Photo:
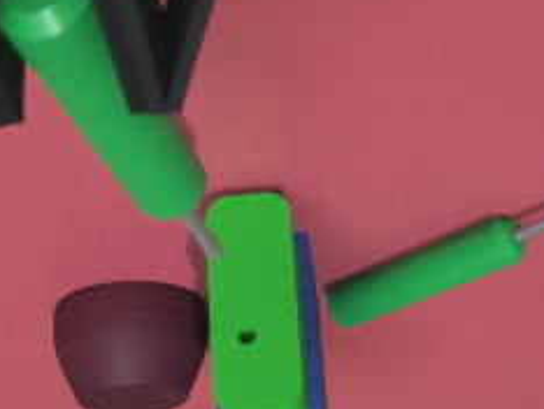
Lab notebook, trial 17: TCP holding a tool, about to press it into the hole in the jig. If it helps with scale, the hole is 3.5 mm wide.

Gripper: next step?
Tilt the tool's tail end 7° to the right, pivoting on its tip. Then push it straight in.

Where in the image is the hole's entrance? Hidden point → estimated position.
(246, 336)

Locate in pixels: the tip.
(220, 260)

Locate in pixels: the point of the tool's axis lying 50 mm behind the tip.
(132, 130)

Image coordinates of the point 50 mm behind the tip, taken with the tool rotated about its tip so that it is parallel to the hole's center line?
(174, 116)

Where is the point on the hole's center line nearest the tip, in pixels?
(222, 261)

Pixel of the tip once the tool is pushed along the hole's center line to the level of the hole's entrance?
(244, 335)

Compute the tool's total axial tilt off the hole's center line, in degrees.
7°
